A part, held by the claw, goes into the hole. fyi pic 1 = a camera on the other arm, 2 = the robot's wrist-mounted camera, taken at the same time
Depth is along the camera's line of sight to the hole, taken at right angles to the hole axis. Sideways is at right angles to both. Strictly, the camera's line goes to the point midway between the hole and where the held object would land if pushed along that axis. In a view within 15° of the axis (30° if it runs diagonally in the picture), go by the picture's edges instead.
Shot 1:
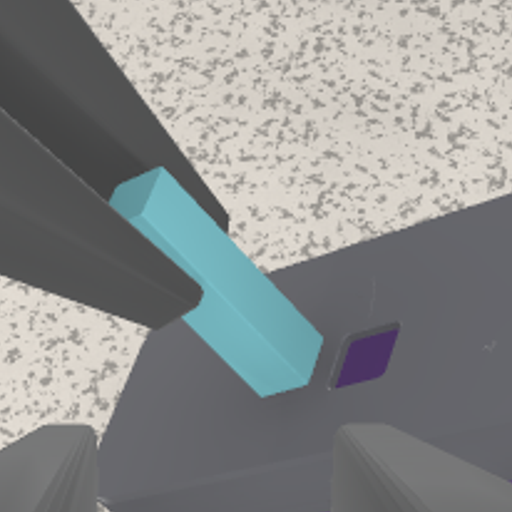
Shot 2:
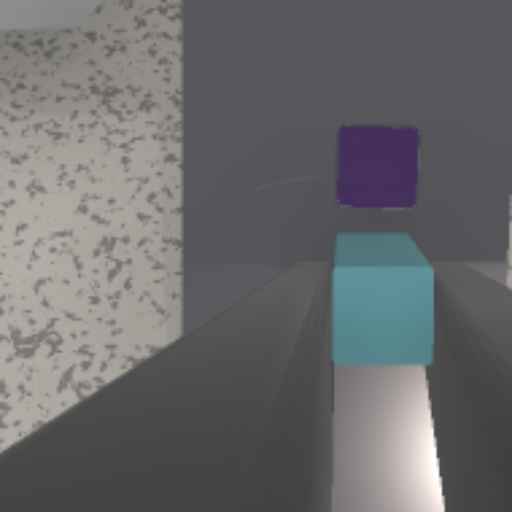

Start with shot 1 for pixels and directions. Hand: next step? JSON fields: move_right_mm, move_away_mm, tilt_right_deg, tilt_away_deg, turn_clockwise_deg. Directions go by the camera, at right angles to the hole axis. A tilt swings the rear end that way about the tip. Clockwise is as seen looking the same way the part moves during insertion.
{"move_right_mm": 10.4, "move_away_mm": -11.5, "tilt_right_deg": 0, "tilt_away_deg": 0, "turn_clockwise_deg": 1}

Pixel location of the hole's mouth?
x=363, y=354

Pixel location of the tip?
x=292, y=367

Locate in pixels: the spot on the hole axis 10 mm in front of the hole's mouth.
x=329, y=318

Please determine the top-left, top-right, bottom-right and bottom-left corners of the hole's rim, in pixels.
x=344, y=334, x=401, y=319, x=383, y=375, x=325, y=389

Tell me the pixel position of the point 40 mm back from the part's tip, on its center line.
x=147, y=218

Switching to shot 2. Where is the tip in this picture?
x=372, y=269

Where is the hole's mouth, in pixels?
x=378, y=167

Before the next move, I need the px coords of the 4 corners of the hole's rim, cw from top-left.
x=338, y=125, x=420, y=127, x=417, y=209, x=336, y=207

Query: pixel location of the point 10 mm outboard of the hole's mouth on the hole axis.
x=381, y=169

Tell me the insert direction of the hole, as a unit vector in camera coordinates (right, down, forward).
[-0.01, -0.15, 0.99]

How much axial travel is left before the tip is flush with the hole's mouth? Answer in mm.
1.0 mm

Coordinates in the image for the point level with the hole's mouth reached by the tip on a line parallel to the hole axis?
x=372, y=268

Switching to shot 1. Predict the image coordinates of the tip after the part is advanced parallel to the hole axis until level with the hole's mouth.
x=295, y=370
